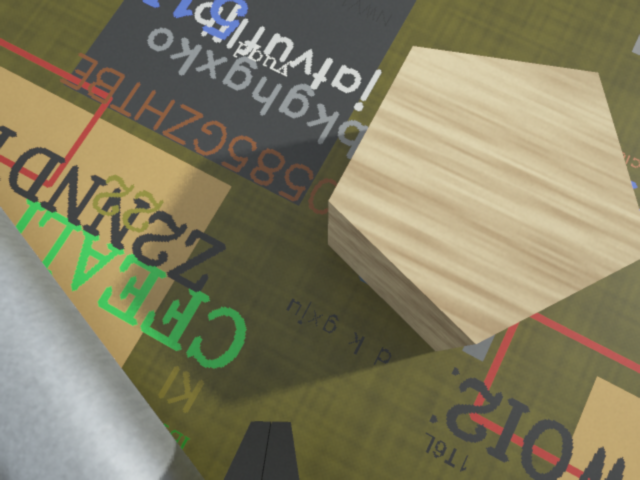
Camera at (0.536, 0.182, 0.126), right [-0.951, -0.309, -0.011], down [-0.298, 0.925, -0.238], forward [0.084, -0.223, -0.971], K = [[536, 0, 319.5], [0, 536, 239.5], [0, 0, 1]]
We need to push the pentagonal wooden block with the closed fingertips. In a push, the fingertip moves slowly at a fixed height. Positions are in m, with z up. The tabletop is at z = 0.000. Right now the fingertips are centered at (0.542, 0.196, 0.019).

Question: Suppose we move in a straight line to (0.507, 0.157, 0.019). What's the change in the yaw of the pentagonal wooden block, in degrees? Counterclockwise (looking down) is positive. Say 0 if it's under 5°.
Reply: 25
